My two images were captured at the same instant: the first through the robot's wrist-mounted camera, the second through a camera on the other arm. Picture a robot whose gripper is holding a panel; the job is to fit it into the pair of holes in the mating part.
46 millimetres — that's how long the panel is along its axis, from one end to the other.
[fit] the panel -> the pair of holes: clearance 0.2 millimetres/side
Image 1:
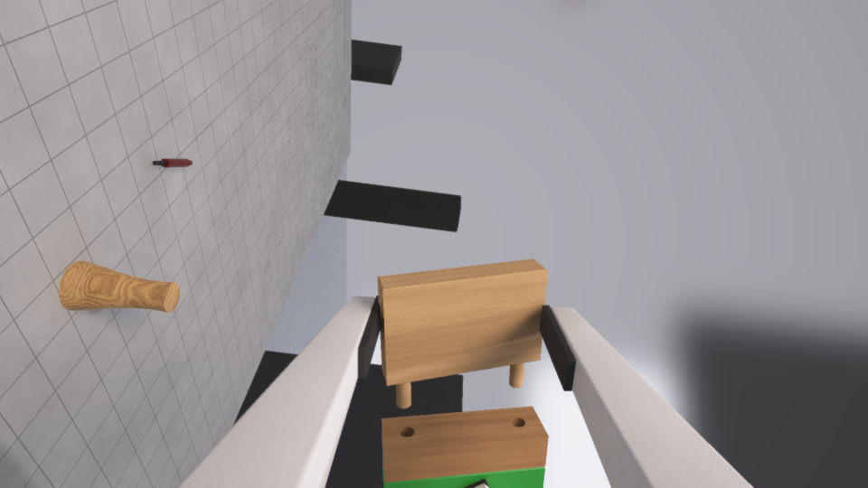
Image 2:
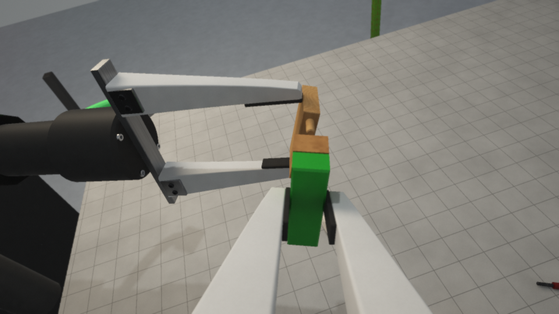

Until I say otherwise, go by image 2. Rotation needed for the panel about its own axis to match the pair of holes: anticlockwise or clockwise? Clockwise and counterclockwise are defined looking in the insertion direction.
clockwise
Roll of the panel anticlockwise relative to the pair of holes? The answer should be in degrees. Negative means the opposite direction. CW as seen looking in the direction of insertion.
6.6
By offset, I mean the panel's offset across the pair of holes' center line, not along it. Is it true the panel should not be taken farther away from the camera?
Yes
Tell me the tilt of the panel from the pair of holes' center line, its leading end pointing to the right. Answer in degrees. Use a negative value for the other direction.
2.5
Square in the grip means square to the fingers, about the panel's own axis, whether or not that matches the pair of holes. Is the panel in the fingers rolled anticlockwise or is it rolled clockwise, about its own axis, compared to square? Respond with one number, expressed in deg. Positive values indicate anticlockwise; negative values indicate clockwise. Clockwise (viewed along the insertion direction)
16.8
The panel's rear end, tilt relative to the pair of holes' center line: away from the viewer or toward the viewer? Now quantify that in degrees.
1.4° away
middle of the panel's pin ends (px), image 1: (461, 394)
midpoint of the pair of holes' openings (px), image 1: (463, 427)
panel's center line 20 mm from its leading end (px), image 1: (462, 344)
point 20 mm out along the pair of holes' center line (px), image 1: (465, 378)
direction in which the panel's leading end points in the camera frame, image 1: [0.00, 0.94, 0.35]
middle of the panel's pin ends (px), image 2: (304, 161)
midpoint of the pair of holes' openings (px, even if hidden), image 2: (306, 176)
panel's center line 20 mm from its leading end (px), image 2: (303, 141)
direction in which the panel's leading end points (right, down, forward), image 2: [-0.04, 0.62, -0.78]
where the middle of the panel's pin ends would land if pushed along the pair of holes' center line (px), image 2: (303, 178)
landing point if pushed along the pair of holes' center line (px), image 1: (460, 430)
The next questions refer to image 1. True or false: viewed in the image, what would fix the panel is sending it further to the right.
True
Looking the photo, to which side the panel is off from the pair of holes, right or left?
Left
